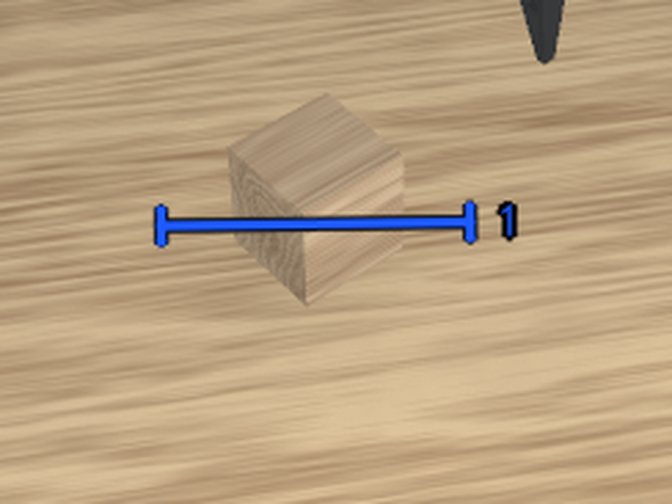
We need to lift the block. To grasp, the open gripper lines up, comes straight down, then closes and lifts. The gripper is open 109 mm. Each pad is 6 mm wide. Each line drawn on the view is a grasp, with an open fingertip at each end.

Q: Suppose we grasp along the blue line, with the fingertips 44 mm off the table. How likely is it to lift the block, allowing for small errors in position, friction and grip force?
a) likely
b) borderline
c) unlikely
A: c
